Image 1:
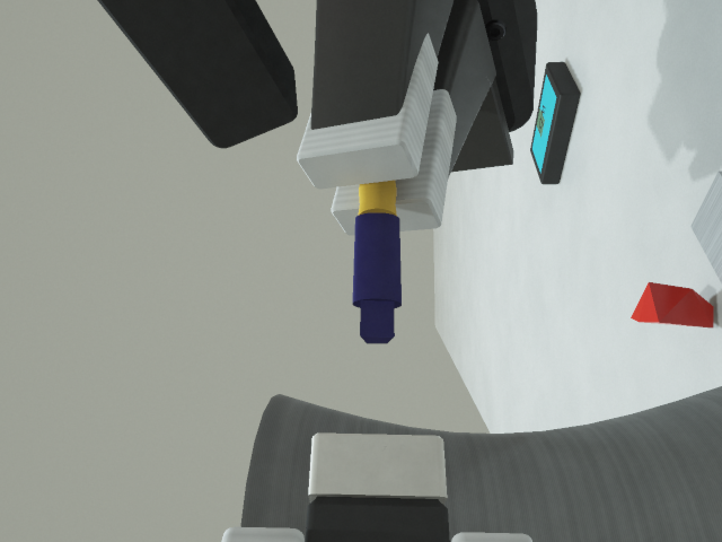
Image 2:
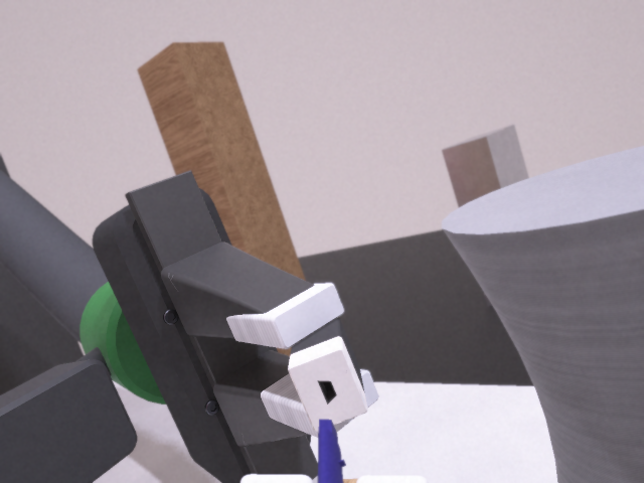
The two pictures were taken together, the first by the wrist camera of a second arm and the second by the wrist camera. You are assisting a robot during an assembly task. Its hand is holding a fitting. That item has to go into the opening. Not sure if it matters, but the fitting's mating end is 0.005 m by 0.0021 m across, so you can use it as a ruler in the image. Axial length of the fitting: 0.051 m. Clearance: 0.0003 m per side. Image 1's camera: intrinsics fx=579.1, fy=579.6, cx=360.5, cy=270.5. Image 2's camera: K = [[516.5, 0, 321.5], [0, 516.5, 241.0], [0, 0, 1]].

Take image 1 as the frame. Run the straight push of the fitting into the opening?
Yes. It's lined up and straight, so guide it straight in.
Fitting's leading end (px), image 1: (376, 340)
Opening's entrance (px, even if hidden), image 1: (376, 450)
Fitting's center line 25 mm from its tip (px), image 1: (377, 210)
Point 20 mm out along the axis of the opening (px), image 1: (377, 316)
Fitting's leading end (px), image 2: (329, 428)
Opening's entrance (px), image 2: (328, 390)
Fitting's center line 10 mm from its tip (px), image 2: (330, 459)
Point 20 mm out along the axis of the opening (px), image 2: (329, 440)
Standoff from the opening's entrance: 15.9 mm
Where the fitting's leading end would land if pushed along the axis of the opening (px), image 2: (327, 390)
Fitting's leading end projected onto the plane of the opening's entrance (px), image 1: (376, 449)
